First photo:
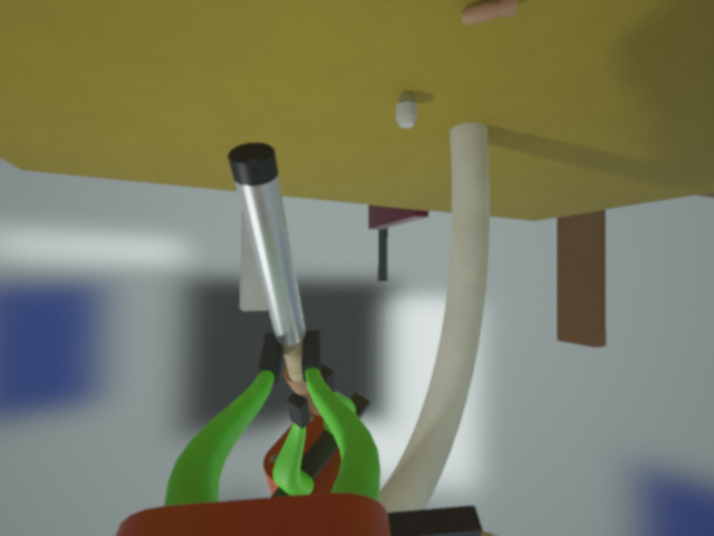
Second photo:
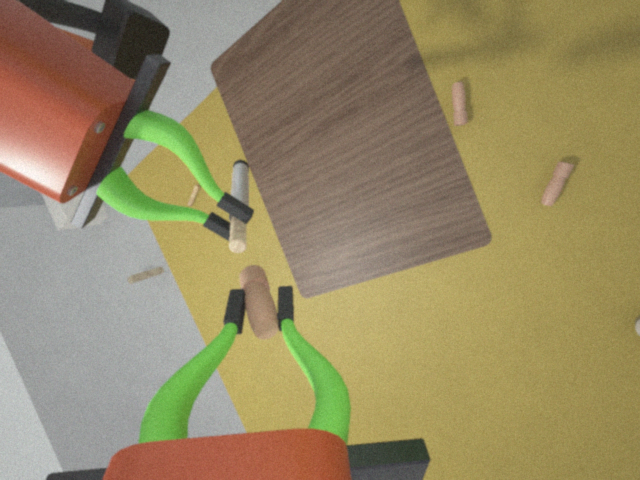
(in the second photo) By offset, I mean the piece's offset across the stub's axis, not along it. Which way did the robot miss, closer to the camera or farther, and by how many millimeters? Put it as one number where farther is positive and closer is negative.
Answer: +8 mm
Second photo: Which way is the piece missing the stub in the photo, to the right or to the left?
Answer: It's missing it to the right.
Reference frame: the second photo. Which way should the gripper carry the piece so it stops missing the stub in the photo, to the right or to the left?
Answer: It should carry it to the left.
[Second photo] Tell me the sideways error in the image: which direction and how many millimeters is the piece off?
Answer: Right, 7 mm
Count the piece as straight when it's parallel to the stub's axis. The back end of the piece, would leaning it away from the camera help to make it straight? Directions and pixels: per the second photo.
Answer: Yes
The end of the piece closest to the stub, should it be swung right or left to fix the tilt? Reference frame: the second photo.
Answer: It should be swung right.
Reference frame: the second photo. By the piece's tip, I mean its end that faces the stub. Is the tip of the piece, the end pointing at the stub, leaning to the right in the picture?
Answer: No
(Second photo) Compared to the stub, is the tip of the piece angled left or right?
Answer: Left.
